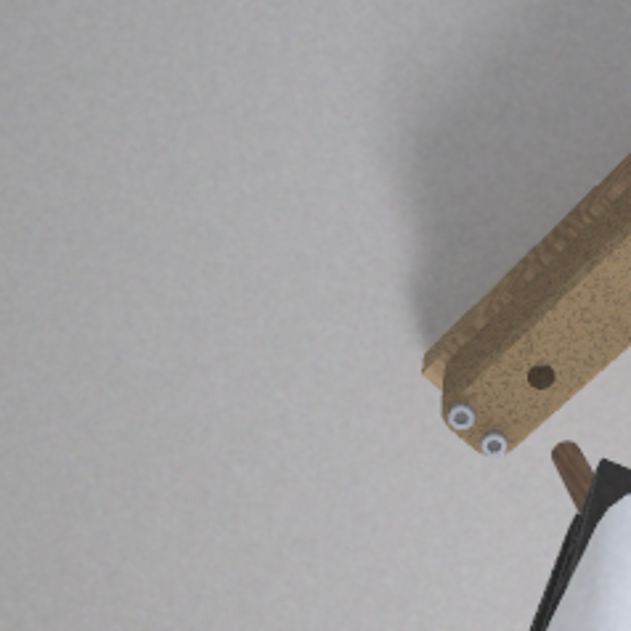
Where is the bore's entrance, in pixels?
(541, 376)
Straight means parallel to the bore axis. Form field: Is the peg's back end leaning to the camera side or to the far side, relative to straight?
The back end leans 4° to the camera side.
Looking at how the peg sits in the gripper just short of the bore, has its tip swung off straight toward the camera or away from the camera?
Its tip has swung 4° away from the camera.
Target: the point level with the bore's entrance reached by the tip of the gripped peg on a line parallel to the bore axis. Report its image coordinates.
(557, 385)
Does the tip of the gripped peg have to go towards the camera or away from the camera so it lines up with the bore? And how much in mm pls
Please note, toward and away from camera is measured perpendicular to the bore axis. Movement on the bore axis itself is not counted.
Towards, 2.5 mm
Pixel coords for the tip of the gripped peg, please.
(565, 454)
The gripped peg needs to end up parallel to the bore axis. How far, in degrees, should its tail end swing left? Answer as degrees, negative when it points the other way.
10
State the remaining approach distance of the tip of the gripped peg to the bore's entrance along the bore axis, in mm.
31.8 mm
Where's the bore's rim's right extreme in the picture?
(555, 375)
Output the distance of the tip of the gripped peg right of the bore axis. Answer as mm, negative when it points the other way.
3.5
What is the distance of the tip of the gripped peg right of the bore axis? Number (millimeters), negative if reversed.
3.5
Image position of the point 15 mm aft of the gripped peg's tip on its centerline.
(583, 487)
